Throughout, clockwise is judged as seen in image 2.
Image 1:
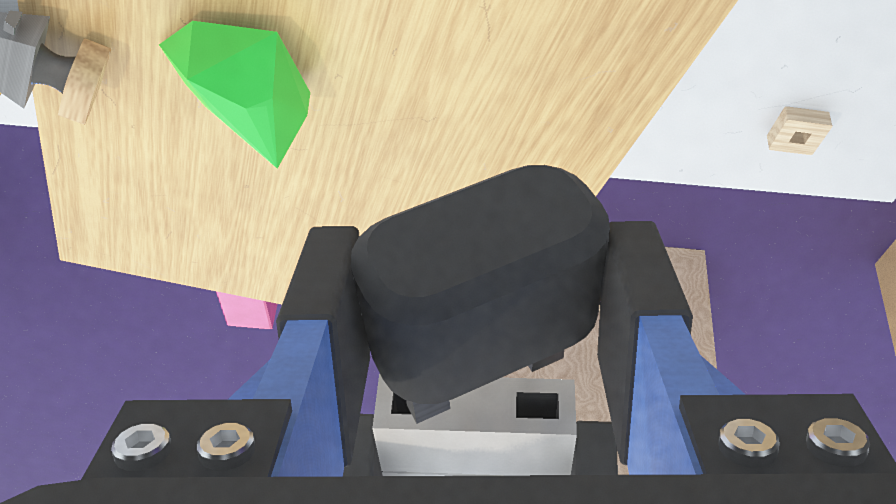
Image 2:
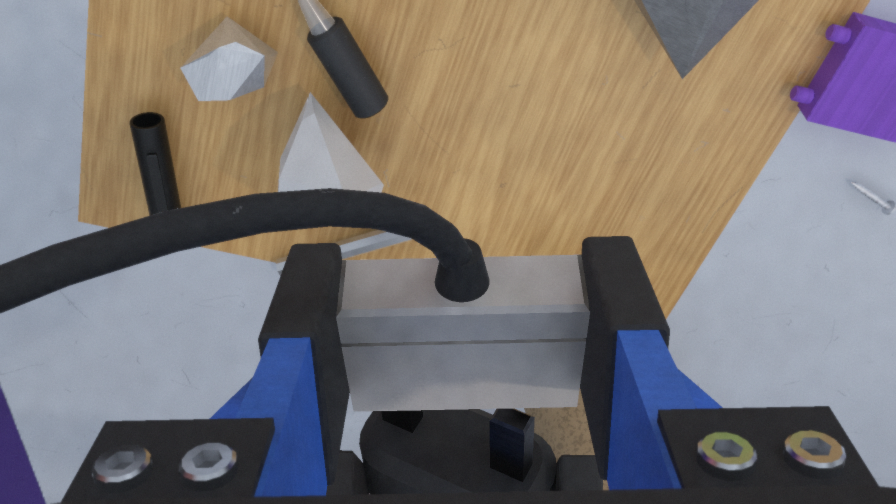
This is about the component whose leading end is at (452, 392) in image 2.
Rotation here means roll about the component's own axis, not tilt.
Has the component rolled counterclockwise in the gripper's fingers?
no
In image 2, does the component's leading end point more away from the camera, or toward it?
toward
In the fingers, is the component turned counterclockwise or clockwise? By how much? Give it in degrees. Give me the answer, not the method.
clockwise, 26 deg
